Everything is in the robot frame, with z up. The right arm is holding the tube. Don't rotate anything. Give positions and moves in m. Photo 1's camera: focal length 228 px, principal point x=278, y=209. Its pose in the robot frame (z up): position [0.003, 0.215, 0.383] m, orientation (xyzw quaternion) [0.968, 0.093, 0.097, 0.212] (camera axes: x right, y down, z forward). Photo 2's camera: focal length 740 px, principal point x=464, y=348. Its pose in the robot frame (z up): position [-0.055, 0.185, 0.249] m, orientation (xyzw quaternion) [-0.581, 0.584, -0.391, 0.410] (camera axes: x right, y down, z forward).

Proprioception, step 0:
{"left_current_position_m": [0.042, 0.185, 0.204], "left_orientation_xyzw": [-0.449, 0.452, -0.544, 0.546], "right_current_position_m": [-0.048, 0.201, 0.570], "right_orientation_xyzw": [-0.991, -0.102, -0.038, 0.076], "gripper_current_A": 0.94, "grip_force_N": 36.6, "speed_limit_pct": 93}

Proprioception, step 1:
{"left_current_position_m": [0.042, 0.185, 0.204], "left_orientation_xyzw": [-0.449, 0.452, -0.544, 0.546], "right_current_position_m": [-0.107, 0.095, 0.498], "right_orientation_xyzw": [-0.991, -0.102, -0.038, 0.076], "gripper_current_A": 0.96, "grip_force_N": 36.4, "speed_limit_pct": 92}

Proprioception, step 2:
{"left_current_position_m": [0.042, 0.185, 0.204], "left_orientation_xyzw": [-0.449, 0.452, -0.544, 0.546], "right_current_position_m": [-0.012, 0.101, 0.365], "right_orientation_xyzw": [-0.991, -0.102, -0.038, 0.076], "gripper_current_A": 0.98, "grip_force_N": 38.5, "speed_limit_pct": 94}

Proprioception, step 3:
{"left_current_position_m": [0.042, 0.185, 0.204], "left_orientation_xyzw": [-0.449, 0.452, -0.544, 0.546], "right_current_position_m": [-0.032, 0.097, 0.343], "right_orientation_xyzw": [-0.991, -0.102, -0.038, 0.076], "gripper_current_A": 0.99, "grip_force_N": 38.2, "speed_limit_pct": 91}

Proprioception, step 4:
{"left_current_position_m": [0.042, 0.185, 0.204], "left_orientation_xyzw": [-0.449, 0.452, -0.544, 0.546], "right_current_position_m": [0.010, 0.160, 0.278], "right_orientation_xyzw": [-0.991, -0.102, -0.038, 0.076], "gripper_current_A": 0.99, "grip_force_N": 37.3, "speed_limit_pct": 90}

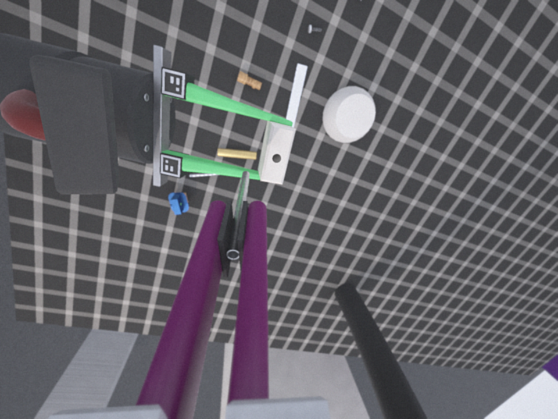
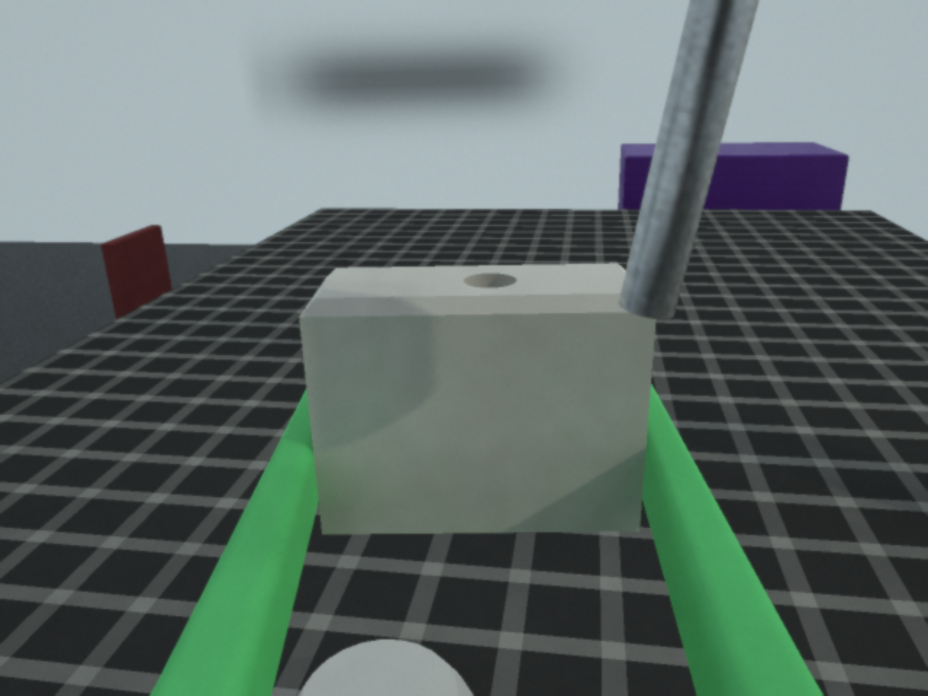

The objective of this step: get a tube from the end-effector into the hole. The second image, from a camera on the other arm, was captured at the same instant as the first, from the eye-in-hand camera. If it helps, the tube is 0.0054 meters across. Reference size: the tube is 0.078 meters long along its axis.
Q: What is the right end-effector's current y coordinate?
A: 0.160
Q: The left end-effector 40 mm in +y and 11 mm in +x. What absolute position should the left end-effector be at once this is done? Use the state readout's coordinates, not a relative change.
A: [0.053, 0.225, 0.204]
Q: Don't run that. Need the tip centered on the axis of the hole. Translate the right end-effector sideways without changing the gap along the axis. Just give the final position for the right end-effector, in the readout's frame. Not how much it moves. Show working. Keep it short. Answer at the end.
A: Now at [0.010, 0.160, 0.278]
Move by [0.019, 0.015, 0.000]
x: 0.010 + 0.019 = 0.029
y: 0.160 + 0.015 = 0.175
z: 0.278 + 0.000 = 0.278
=> [0.029, 0.175, 0.278]
